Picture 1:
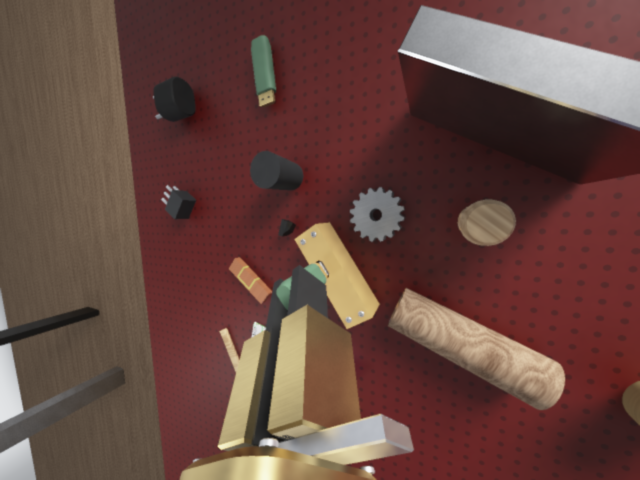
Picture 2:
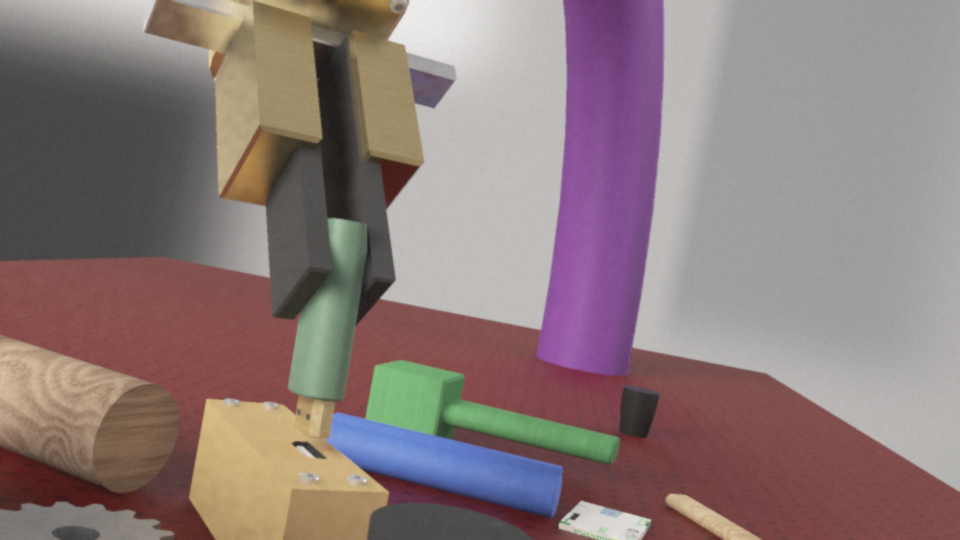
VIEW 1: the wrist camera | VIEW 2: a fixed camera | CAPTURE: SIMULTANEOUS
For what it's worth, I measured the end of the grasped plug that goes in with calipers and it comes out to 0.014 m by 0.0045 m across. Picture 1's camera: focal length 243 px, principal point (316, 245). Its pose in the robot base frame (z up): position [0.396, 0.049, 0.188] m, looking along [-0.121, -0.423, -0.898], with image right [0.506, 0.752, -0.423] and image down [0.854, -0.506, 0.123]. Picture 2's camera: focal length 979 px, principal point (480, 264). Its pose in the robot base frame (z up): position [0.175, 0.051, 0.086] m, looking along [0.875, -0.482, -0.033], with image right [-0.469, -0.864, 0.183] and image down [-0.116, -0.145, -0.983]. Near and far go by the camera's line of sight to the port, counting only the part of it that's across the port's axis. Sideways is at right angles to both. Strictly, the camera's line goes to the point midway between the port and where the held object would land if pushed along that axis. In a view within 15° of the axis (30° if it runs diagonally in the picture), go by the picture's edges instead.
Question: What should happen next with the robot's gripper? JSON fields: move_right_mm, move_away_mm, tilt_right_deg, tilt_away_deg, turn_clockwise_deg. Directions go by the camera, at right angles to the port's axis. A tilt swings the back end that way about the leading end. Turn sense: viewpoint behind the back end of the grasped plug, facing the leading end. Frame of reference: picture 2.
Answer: {"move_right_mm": 0.2, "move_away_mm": -0.7, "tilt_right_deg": 1, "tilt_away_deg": -4, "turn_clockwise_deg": 2}
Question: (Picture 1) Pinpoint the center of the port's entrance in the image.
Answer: (323, 269)
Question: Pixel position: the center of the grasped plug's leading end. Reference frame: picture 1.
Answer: (321, 271)
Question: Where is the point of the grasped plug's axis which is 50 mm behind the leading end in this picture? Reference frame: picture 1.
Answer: (287, 297)
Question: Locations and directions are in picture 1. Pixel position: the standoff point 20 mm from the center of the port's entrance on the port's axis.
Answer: (311, 275)
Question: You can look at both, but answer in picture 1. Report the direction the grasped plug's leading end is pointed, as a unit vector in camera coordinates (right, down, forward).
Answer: [0.38, -0.19, 0.90]
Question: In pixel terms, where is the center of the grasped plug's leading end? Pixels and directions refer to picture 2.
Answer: (309, 433)
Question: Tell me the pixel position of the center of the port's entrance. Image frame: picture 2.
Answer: (307, 449)
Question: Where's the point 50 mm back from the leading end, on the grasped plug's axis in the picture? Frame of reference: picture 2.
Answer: (342, 224)
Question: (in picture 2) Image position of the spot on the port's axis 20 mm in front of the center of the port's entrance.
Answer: (322, 366)
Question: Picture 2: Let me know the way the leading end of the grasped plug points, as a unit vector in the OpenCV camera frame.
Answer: [-0.15, 0.99, -0.04]
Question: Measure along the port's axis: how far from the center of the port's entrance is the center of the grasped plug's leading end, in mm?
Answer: 3.8 mm
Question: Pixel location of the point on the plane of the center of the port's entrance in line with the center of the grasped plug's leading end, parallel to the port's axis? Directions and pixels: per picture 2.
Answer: (306, 448)
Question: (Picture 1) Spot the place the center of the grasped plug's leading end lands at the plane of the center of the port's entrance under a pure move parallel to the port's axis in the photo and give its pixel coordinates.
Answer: (323, 269)
